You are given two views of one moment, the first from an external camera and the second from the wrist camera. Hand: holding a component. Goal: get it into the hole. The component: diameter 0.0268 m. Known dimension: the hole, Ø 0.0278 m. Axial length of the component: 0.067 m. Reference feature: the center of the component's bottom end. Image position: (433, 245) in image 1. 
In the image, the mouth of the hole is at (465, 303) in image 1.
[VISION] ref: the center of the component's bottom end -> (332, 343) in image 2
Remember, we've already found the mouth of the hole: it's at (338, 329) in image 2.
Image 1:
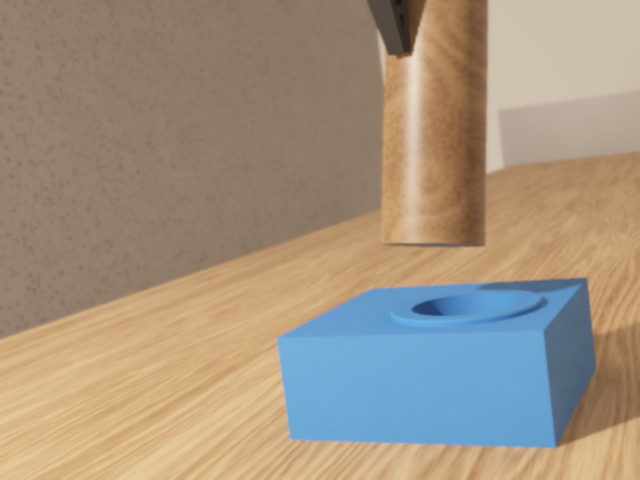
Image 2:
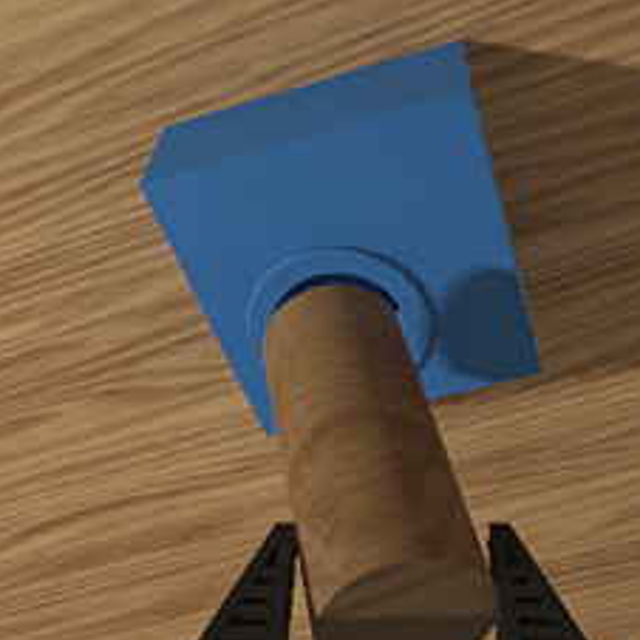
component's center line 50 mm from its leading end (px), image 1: (436, 54)
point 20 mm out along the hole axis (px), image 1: (456, 226)
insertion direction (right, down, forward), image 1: [0.13, 0.99, 0.10]
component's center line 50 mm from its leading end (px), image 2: (383, 535)
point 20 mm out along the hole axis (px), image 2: (333, 389)
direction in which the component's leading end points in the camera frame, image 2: [-0.20, -0.63, 0.75]
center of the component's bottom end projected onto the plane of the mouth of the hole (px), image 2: (336, 298)
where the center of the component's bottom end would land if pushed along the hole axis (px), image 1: (439, 303)
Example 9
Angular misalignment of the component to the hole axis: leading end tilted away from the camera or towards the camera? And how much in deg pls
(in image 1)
towards, 9 degrees
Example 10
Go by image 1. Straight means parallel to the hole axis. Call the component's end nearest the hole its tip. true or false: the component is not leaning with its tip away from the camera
true
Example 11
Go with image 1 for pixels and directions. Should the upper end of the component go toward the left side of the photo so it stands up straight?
Yes
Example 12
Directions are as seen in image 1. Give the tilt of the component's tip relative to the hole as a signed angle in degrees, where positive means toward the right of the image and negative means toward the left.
-7°
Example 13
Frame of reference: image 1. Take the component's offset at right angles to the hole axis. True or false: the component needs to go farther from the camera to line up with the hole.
False
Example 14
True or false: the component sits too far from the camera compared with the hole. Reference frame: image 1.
True
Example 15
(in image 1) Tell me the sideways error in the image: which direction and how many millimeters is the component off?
Left, 6.5 mm
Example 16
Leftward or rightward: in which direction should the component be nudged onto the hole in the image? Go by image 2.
Rightward
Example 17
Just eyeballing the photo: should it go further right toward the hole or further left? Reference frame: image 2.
It should go further right.
